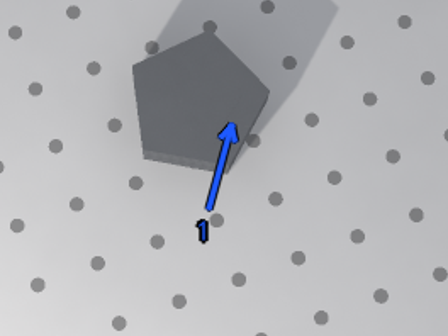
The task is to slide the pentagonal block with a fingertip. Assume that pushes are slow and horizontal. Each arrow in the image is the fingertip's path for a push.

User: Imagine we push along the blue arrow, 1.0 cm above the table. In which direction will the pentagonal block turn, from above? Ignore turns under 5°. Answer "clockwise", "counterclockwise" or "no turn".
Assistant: counterclockwise
